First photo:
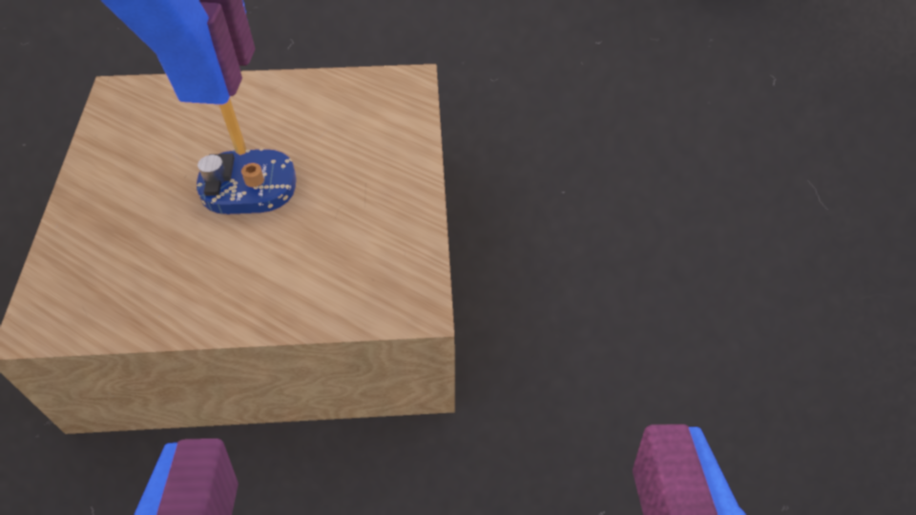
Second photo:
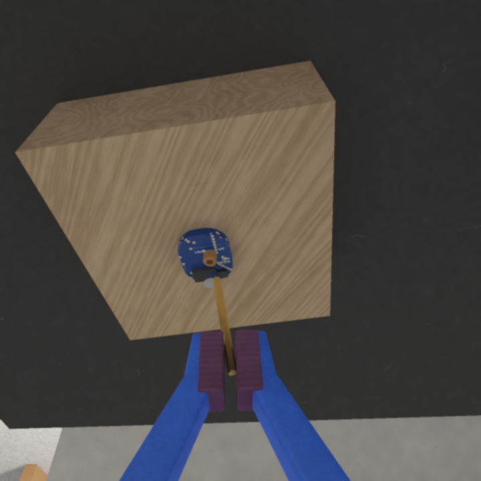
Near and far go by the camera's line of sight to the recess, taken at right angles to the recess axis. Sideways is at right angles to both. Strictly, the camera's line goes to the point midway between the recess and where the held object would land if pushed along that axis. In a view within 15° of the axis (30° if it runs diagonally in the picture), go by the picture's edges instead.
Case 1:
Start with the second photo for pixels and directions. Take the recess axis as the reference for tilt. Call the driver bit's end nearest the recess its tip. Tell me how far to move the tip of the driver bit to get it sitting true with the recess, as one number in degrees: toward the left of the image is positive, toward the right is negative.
-7.1°
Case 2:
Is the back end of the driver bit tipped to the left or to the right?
right
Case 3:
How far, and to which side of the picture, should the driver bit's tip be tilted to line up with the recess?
7.1° to the right
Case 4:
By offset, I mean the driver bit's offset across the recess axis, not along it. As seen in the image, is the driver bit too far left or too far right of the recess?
Too far right
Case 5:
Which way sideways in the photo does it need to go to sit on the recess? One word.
left
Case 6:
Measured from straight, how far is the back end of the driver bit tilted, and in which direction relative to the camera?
3.9°, toward the camera
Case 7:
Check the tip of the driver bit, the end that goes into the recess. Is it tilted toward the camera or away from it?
Away from it
